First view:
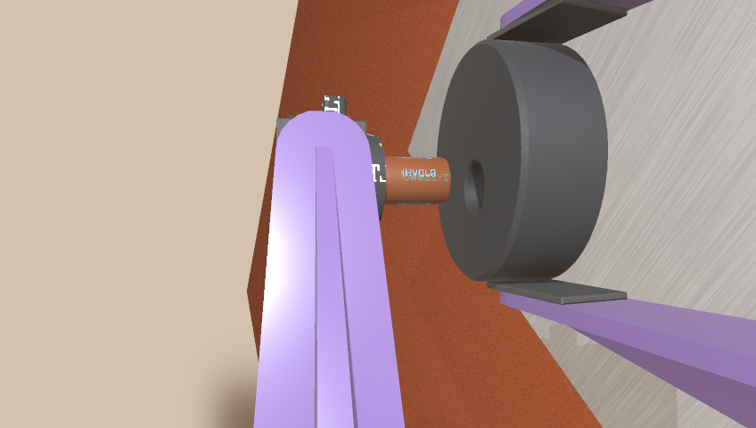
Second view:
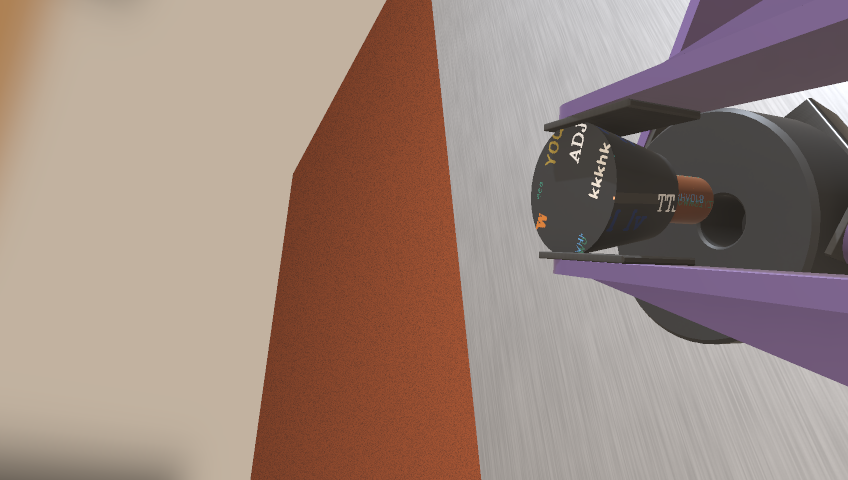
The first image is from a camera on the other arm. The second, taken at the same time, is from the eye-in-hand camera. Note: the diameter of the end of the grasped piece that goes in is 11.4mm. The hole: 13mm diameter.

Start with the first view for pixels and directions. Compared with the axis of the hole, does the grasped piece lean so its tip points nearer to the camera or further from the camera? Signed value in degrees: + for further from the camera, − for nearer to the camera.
0
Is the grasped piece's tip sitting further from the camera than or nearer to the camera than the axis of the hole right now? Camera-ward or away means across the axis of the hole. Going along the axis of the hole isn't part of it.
nearer
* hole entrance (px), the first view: (473, 187)
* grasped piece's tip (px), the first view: (443, 181)
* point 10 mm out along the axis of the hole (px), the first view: (435, 187)
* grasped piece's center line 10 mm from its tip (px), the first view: (402, 180)
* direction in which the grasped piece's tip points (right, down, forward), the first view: [0.98, 0.00, 0.18]
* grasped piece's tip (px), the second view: (694, 200)
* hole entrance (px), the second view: (720, 221)
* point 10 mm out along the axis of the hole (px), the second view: (690, 218)
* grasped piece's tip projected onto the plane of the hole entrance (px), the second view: (721, 203)
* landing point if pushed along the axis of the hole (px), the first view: (480, 181)
